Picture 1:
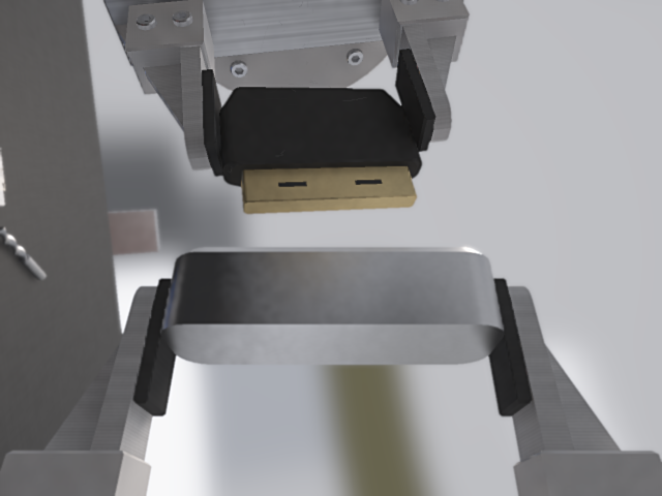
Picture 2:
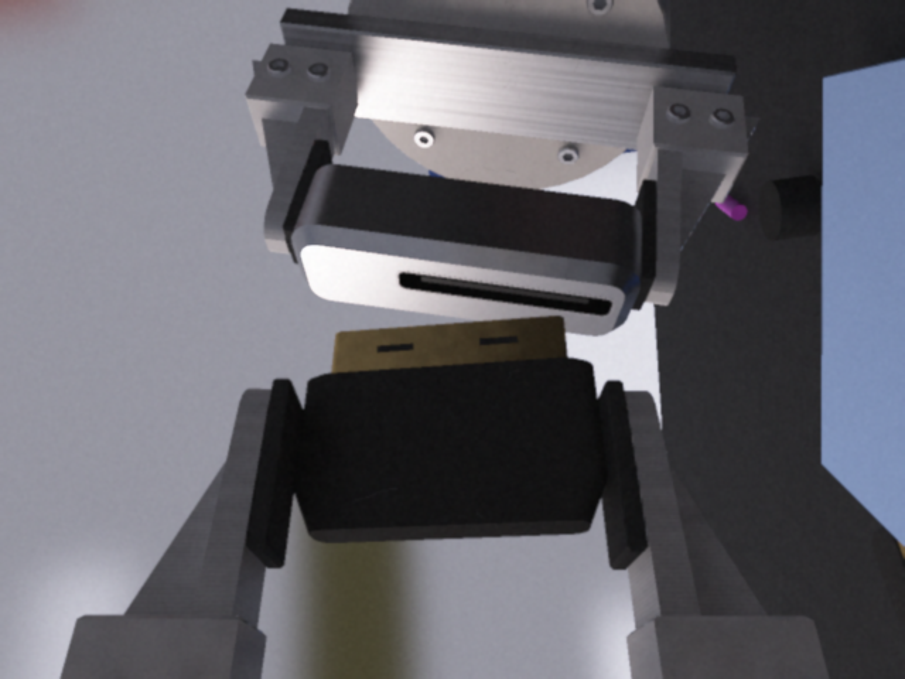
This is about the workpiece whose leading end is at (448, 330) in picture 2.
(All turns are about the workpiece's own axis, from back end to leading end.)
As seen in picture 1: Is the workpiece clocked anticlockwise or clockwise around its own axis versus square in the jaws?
Clockwise
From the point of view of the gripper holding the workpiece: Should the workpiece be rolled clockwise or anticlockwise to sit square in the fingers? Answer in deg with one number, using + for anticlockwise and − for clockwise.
-8.4
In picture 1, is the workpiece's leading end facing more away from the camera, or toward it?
Toward
